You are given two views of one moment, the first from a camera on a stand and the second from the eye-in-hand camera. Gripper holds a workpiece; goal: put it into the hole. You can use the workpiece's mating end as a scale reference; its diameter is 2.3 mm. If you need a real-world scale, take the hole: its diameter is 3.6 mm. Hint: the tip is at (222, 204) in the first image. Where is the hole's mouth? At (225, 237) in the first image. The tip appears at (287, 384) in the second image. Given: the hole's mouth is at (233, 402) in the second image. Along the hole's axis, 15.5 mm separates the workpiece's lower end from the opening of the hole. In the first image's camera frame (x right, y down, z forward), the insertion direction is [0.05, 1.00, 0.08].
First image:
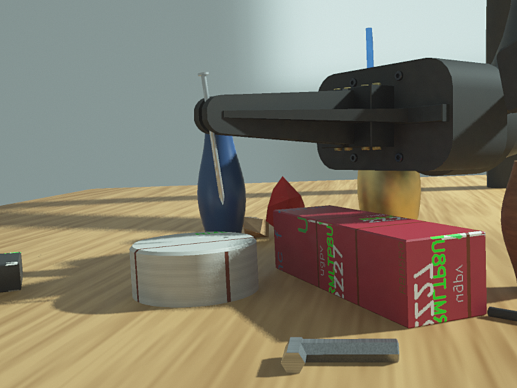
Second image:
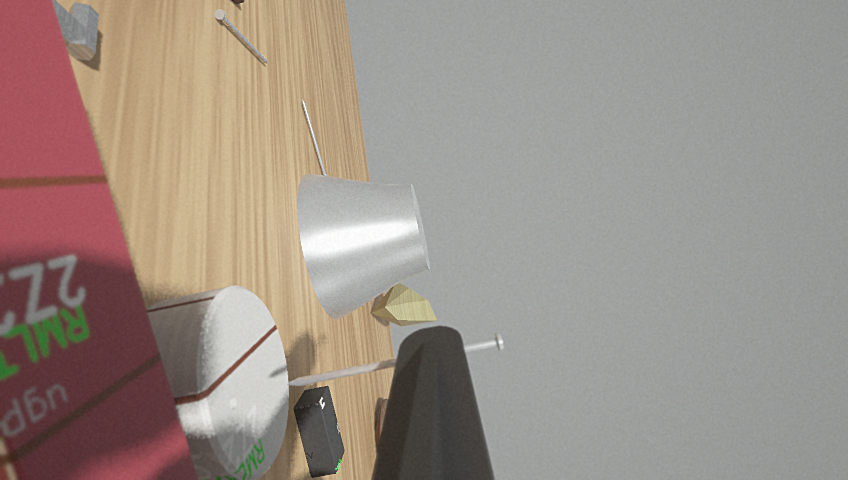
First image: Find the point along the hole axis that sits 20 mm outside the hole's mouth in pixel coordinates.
(222, 194)
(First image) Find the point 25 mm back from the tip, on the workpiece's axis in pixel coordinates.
(214, 149)
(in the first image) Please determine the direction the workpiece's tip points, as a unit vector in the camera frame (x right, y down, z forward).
[0.14, 0.99, 0.09]
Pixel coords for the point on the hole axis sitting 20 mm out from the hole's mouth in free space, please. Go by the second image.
(303, 389)
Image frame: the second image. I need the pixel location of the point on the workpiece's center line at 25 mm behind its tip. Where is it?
(377, 366)
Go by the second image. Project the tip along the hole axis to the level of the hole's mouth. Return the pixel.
(232, 394)
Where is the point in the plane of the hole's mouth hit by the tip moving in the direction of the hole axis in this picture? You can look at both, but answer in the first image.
(224, 238)
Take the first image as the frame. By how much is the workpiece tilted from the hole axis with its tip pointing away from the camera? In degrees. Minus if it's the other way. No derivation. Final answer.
0.0
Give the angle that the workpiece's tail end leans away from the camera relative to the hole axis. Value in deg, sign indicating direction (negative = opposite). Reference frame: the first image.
0.0
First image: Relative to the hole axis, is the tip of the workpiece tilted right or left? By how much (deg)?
5.5 degrees right
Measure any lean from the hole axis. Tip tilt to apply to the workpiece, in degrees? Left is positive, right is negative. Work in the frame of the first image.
+5.5°
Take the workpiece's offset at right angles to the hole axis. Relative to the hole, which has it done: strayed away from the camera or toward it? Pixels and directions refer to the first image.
toward
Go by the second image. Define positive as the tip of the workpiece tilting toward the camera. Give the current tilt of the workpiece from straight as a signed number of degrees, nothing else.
5.5
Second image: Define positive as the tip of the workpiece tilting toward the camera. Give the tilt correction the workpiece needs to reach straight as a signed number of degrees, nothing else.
-5.5
